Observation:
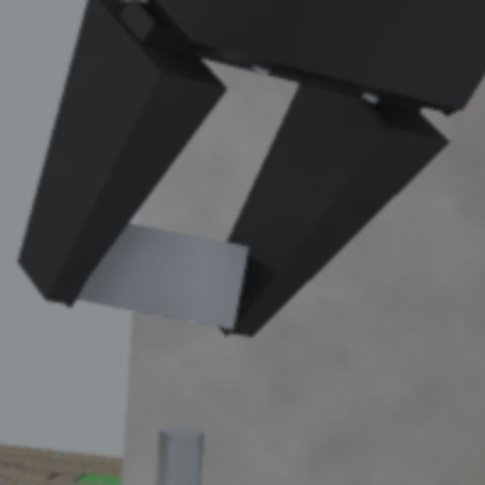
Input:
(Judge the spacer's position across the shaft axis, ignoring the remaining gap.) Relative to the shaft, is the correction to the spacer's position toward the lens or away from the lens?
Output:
Toward the lens
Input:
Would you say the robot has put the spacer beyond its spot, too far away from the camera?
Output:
Yes
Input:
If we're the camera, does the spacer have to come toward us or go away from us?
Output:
toward us
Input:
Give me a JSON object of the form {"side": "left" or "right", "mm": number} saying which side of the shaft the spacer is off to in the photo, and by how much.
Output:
{"side": "left", "mm": 13.0}
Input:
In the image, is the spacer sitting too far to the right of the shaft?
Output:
No
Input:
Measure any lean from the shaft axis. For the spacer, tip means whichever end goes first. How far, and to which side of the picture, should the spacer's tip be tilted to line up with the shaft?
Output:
6.9° to the right
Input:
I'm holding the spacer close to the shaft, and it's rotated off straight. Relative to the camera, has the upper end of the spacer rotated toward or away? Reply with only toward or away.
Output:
away
